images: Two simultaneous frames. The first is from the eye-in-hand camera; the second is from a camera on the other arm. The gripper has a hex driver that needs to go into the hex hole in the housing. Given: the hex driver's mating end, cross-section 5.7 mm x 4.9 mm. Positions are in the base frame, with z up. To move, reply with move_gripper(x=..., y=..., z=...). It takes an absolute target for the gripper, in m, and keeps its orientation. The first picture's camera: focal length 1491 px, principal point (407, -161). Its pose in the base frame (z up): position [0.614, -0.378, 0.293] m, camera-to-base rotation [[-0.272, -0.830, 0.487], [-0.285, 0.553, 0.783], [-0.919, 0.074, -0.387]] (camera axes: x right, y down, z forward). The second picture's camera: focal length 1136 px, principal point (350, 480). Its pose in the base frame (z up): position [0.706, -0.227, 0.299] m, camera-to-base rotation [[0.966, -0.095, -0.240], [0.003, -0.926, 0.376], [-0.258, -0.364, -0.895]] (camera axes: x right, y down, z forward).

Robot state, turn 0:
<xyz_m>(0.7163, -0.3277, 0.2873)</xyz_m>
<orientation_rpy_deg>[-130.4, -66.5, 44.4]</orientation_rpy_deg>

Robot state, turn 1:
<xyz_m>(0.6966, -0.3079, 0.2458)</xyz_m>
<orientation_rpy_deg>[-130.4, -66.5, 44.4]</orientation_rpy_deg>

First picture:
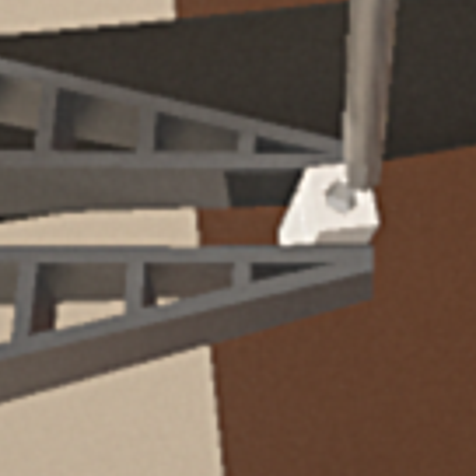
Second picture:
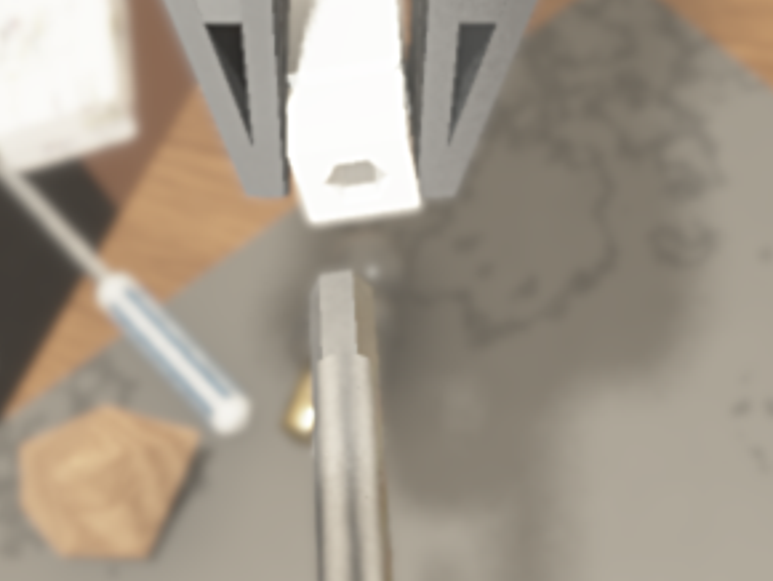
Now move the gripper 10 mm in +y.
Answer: move_gripper(x=0.6966, y=-0.2979, z=0.2458)
